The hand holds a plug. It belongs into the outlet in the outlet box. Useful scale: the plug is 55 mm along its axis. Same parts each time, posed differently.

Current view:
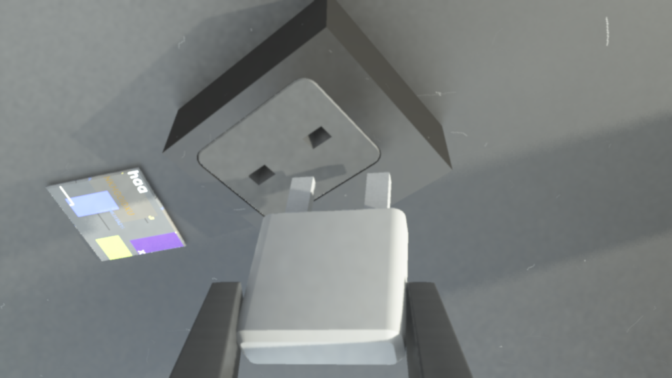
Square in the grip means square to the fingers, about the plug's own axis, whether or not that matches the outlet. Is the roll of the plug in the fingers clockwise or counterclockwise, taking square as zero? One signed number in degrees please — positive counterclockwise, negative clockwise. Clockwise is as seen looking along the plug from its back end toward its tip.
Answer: 10

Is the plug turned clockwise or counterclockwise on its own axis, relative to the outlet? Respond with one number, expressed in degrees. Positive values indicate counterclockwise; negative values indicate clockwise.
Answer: -29

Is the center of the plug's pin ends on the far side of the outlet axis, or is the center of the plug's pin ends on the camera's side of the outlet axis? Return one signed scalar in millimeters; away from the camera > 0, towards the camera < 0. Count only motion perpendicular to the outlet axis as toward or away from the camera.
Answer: 2

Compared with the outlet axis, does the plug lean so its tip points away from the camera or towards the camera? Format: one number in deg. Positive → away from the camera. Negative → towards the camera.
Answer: -5

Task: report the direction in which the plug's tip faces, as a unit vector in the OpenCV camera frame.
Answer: [0.10, -0.72, 0.69]

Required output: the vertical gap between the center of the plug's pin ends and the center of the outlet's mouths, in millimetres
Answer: 7 mm

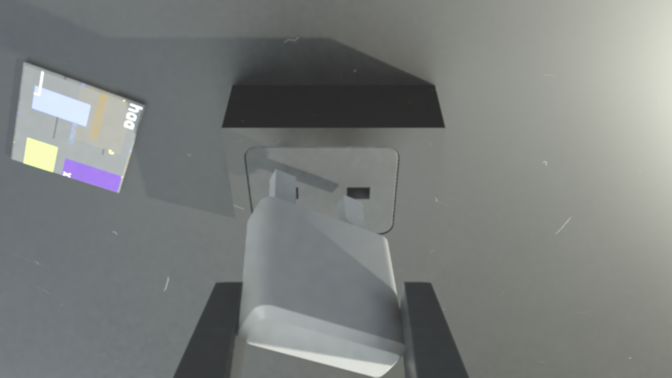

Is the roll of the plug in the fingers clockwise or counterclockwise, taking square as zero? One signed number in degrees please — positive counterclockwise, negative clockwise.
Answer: -29

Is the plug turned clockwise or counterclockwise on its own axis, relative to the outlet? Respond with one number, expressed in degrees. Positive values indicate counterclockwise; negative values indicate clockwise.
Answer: -29

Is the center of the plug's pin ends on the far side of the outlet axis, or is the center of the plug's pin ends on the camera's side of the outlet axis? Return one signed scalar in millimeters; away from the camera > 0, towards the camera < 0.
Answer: -6

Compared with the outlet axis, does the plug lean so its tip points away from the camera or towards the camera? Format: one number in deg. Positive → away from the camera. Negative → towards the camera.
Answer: 2

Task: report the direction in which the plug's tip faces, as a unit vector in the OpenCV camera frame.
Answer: [-0.06, -0.64, 0.77]

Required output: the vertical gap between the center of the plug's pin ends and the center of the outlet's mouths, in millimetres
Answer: 5 mm

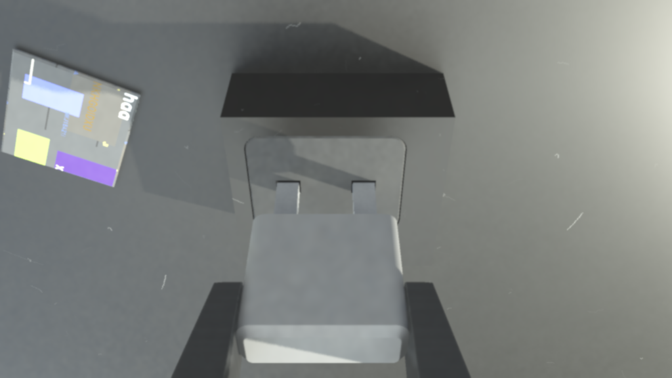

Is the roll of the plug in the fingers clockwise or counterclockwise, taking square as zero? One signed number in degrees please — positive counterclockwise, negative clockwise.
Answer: 0

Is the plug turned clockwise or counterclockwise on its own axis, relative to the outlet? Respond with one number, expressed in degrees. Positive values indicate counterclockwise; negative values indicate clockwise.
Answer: 0

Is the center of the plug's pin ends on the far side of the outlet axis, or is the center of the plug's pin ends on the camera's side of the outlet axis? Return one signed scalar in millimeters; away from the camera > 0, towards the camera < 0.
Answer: 0

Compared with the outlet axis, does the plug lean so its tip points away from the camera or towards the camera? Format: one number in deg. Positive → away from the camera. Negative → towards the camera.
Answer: 0

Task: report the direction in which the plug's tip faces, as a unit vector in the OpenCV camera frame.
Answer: [0.00, -0.66, 0.75]

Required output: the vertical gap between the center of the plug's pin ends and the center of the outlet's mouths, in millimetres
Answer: 0 mm

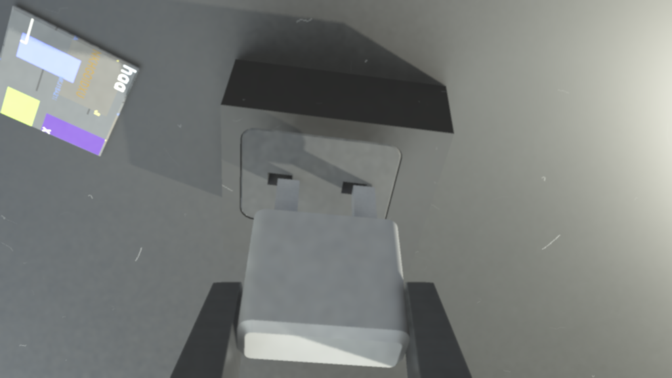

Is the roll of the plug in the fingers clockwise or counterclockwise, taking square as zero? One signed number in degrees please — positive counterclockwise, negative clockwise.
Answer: -7

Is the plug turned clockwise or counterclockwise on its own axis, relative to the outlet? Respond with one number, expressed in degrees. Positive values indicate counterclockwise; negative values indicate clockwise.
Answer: 0

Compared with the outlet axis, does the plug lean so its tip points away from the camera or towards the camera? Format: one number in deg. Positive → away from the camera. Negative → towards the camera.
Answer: 2

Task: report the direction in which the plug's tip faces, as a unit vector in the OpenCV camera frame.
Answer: [0.00, -0.66, 0.75]

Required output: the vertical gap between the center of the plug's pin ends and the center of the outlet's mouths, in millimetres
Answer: 1 mm

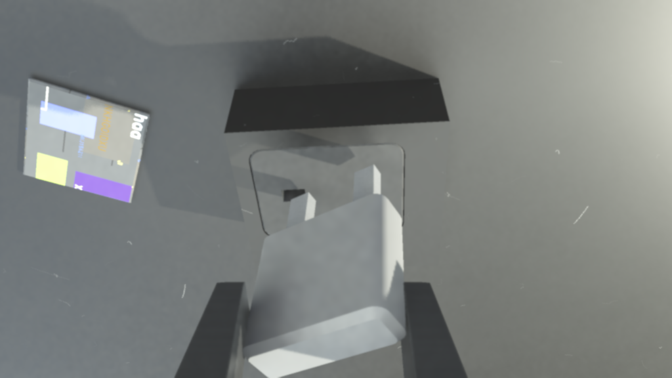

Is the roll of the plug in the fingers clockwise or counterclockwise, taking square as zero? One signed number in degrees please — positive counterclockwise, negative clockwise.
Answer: 31

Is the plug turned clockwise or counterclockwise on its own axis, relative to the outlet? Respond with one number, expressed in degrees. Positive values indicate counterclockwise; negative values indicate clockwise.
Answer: 28

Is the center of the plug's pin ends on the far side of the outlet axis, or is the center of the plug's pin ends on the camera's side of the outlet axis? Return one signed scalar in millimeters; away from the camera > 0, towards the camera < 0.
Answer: -6

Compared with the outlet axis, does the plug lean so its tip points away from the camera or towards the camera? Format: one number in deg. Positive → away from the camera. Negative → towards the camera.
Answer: -1

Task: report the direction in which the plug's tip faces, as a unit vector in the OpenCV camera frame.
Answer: [0.06, -0.66, 0.75]

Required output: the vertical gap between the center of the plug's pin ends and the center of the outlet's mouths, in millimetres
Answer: 4 mm

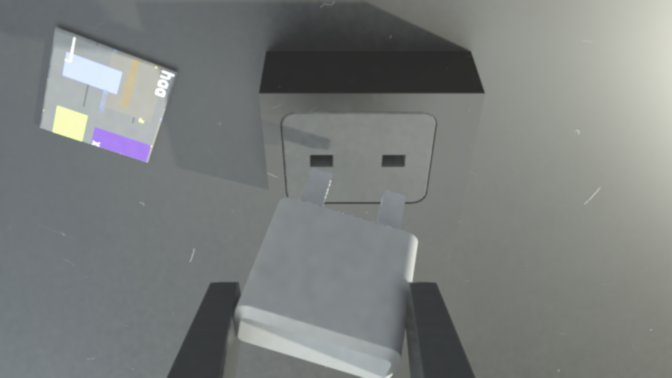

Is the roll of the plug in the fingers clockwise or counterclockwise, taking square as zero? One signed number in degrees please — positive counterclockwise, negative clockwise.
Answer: -12

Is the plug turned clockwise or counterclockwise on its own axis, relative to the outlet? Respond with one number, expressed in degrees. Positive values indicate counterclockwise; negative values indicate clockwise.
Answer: -12

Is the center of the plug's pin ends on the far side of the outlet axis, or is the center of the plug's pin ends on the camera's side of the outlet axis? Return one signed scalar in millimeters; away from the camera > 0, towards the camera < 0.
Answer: 0

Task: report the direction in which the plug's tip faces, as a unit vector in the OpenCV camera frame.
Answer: [0.21, -0.67, 0.72]

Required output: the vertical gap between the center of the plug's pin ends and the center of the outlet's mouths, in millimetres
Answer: 11 mm

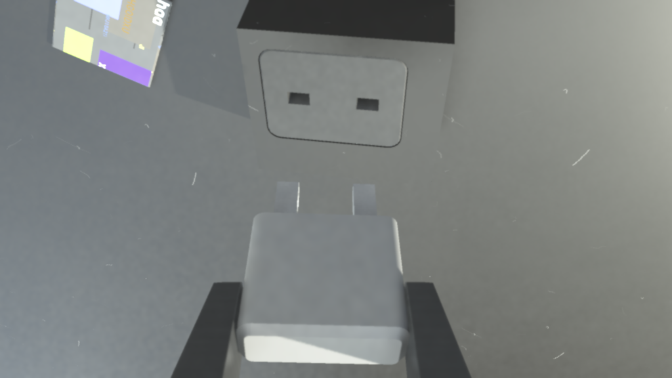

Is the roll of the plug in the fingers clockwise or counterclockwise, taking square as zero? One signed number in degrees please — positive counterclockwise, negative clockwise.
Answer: -2

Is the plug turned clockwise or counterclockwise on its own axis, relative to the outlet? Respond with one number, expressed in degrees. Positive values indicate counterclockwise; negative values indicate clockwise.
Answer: -2

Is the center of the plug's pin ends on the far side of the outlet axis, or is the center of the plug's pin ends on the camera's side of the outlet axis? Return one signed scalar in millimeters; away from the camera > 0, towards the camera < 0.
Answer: 7

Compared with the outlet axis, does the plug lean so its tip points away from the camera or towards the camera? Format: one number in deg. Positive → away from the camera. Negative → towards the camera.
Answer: 9

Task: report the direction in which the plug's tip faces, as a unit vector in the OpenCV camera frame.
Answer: [0.00, -0.66, 0.75]

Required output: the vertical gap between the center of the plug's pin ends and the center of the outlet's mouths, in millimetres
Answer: 29 mm

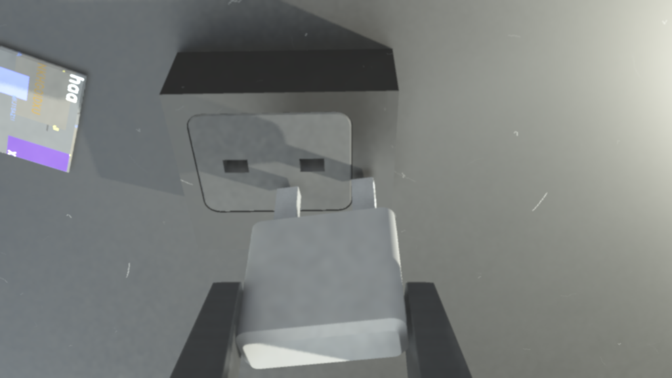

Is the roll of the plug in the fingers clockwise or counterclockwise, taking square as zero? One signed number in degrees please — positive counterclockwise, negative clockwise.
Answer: 9

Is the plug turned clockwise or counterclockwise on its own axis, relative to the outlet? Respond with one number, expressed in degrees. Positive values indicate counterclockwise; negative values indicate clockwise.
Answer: 8

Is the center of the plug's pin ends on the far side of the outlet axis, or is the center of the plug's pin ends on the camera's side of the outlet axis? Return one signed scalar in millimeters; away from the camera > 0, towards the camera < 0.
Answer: 5

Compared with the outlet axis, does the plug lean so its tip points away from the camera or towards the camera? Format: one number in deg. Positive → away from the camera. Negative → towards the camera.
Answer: 0

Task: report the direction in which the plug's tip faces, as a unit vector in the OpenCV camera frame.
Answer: [0.00, -0.66, 0.75]

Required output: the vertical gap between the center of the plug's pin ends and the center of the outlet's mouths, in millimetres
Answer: 2 mm
